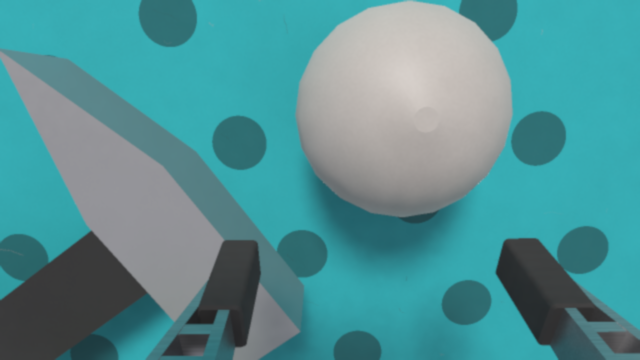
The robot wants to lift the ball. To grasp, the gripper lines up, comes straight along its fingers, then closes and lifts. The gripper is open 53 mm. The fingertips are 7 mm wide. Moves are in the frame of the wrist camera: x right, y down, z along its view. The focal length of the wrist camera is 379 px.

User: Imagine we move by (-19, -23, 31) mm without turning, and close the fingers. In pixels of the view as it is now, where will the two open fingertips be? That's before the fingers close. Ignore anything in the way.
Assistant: (213, 161) and (388, 160)

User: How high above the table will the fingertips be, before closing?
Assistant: 28 mm

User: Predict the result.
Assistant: A finger hits the ball on the way in.

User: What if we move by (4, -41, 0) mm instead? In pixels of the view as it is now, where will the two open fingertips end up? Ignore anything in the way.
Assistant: (279, 75) and (517, 73)

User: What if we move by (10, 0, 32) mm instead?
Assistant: (308, 236) and (481, 235)
